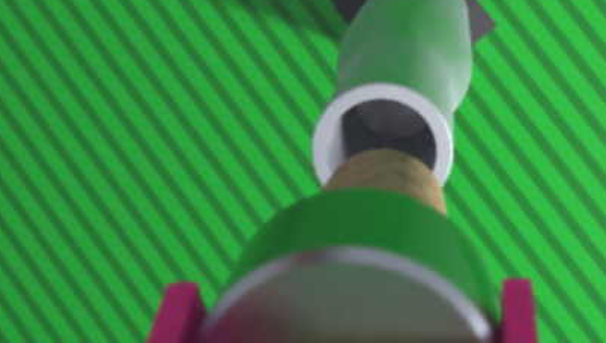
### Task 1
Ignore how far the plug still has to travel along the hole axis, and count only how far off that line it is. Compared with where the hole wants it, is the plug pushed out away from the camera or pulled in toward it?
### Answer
Pulled in
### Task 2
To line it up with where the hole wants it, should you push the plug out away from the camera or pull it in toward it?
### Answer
Push out
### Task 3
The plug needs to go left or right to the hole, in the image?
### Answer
Left
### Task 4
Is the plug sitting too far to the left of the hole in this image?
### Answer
No
